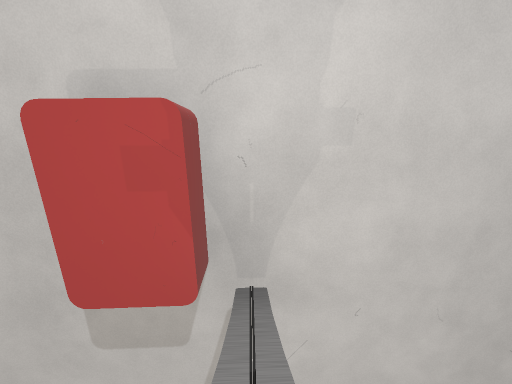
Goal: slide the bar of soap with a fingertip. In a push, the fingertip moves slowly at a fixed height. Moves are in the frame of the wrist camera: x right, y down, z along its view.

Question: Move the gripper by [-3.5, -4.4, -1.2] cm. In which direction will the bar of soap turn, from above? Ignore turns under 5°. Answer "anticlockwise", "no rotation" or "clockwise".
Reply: no rotation

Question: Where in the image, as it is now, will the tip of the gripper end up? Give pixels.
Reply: [171, 208]
